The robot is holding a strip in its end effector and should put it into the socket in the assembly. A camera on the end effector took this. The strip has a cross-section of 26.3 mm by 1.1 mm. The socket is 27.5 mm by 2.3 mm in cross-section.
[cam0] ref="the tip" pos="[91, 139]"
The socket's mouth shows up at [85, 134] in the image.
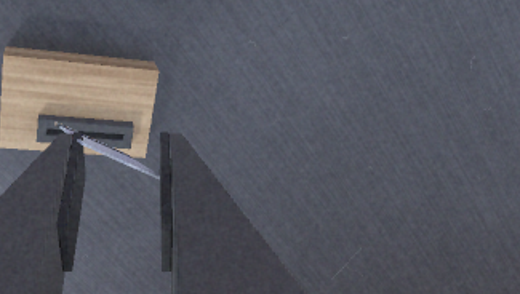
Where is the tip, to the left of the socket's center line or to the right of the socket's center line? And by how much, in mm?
right, 1.6 mm
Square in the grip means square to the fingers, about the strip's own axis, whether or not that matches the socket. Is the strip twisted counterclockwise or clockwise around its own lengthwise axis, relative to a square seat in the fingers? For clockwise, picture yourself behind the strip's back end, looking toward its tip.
clockwise
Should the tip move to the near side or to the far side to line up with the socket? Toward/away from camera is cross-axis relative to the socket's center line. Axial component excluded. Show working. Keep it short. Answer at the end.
Tip at [91, 139], socket at [85, 134]
Gap along the axis ≈ 18.3 mm
Pushed straight in, it lands at [87, 118]
Its miss has a component of 15.5 px to the near side
Scale that way ≈ 2.59 px/mm
Offset = 15.5 / 2.59 = 6.0 mm
So: far side
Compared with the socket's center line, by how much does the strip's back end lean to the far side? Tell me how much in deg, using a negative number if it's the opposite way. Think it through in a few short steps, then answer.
Tip at [91, 139]
30 mm back along its center line: [115, 155]
If it were straight, that would be at [97, 182]
The difference has a component of 21.5 px to the near side
At about 3.2 px/mm, that's 21.5 / 3.2 = 6.7 mm
Its back end leans asin(6.7 / 30) = 13° that way, so its tip points to the far side
So: -13
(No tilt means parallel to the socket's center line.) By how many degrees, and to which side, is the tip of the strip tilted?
11° to the left
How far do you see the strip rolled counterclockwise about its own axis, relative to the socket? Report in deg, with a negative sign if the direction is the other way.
-22
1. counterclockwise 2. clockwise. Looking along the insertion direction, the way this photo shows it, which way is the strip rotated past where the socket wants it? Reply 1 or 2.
2
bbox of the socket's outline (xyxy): [46, 128, 123, 140]
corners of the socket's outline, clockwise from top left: [47, 128], [123, 134], [122, 140], [46, 134]
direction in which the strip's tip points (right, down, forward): [-0.32, -0.16, 0.93]
